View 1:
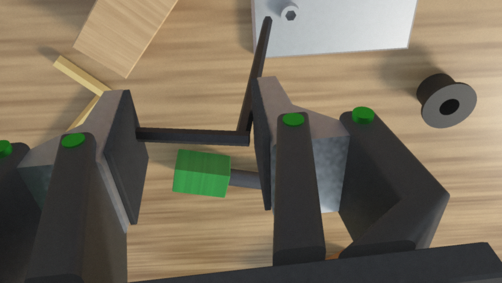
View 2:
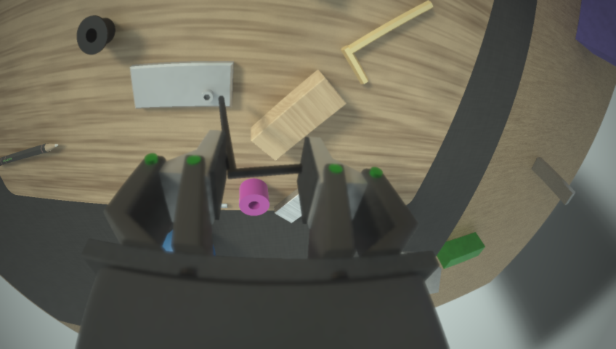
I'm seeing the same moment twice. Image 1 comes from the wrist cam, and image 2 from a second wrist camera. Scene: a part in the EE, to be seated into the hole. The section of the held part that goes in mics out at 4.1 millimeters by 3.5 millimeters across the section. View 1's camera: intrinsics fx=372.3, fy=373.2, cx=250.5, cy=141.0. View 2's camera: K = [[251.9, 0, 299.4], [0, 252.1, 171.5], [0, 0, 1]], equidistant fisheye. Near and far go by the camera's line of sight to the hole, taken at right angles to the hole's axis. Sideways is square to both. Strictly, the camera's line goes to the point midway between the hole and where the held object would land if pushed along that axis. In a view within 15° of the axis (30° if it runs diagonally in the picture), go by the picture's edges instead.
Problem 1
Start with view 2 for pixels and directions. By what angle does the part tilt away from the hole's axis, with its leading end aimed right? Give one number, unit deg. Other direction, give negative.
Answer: -8
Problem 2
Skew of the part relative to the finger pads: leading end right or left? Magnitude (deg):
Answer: Left, 13 degrees
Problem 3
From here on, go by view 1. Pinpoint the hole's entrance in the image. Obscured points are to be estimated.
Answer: (290, 15)
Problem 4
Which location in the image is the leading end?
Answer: (267, 20)
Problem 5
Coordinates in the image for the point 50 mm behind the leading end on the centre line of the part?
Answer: (255, 77)
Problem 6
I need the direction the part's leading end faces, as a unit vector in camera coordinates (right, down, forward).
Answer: [0.12, -0.63, 0.77]
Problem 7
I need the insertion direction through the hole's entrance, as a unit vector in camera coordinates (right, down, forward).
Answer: [-0.04, -0.62, 0.78]
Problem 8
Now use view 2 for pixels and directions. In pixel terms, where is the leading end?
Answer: (221, 97)
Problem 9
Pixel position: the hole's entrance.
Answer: (206, 97)
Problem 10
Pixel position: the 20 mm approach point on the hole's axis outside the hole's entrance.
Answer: (201, 109)
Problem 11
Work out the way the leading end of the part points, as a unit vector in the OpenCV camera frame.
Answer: [-0.31, -0.60, 0.73]
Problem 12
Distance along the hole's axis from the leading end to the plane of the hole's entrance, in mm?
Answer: 2.1 mm
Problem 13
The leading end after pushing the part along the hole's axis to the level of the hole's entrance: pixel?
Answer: (221, 96)
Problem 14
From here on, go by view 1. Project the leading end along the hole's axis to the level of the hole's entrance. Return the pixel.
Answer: (267, 18)
